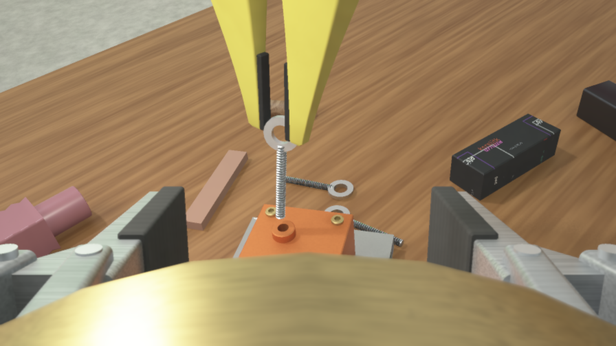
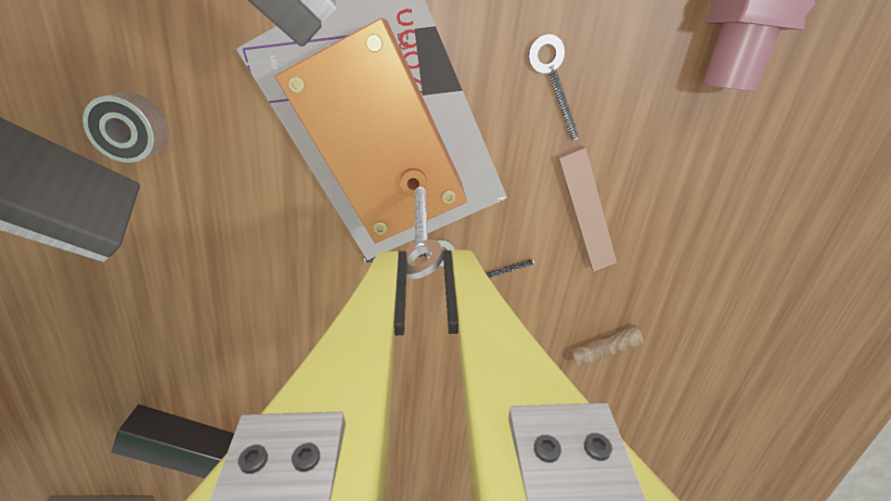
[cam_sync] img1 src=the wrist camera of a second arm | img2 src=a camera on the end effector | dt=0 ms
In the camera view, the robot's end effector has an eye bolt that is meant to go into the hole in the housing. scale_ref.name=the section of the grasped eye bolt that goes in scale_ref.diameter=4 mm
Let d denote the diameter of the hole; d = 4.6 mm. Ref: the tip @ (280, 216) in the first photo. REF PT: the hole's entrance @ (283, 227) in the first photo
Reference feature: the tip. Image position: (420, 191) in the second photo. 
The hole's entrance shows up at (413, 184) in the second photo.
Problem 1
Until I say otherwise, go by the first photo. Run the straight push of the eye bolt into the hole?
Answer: Not yet. Tilt the eye bolt's tail end 9° to the left and 9° nearer to the camera, pivoting on its tip. Move the eye bolt 3 mm nearer to the camera. Then guide it straight in.
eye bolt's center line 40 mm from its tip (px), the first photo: (282, 127)
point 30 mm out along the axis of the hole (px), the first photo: (272, 171)
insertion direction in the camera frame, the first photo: [0.10, 0.77, 0.63]
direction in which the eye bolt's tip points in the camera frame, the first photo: [-0.04, 0.87, 0.49]
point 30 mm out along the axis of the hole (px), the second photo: (411, 214)
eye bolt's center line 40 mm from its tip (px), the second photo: (421, 264)
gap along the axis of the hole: 3 mm
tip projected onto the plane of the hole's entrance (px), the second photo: (420, 188)
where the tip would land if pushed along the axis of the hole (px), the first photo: (281, 222)
